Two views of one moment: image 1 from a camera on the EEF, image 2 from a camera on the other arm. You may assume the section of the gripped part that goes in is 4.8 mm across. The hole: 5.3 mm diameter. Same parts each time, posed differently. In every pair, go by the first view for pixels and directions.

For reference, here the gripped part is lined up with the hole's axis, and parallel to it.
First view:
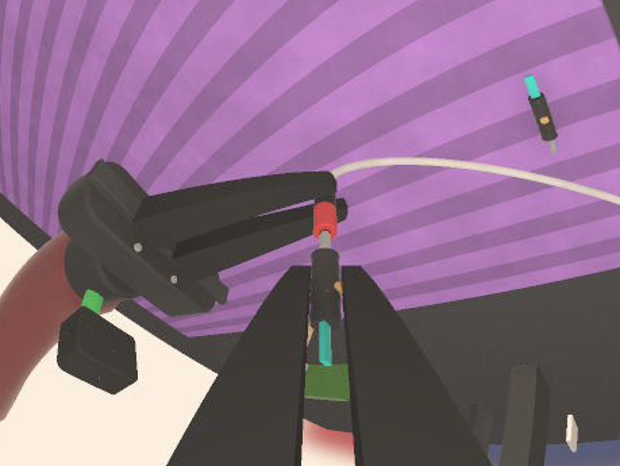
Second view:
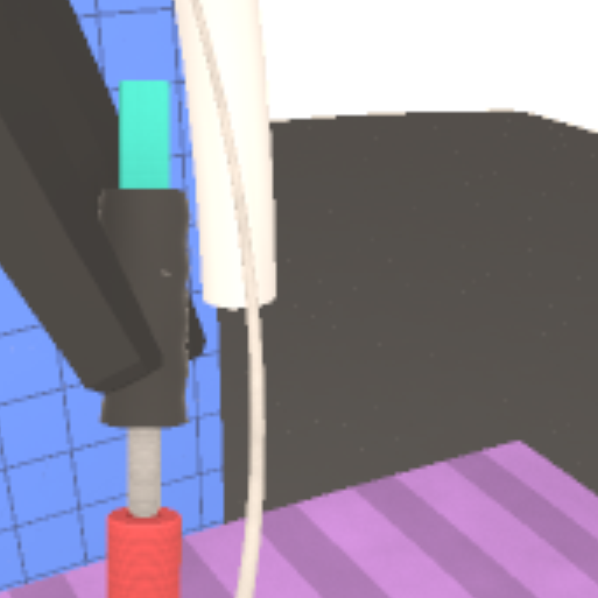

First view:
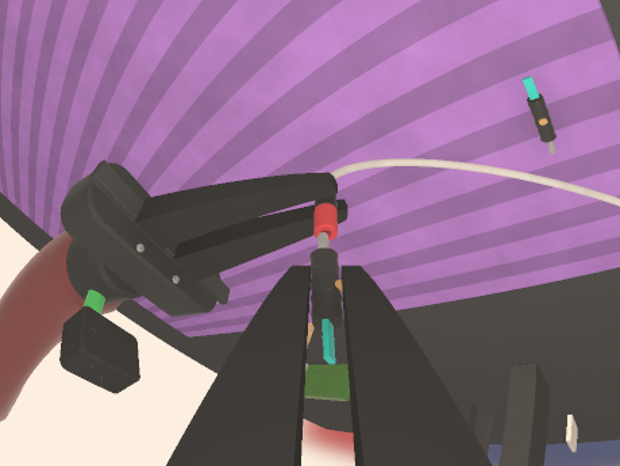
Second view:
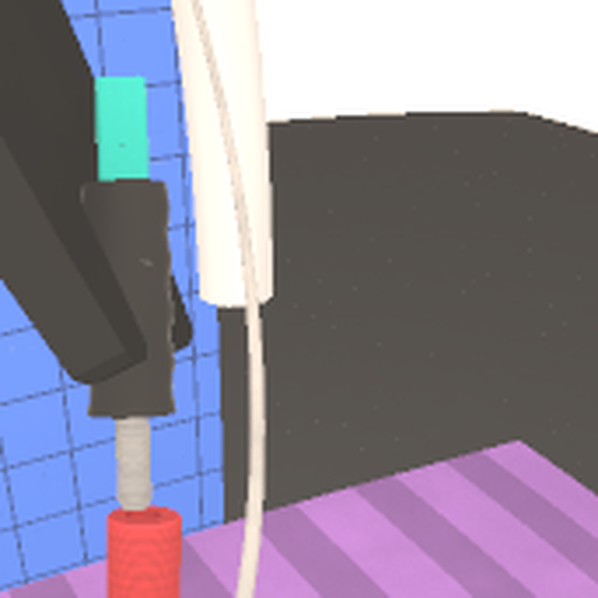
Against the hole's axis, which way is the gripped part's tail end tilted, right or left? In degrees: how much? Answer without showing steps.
right, 2°

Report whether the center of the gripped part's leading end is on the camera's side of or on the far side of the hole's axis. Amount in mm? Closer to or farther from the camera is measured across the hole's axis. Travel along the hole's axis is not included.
camera's side, 0.8 mm

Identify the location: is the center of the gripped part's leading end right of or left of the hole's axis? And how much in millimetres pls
left, 1.3 mm

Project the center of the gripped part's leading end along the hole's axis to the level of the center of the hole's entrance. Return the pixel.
(322, 232)

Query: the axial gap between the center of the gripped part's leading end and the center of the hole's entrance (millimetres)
1.3 mm
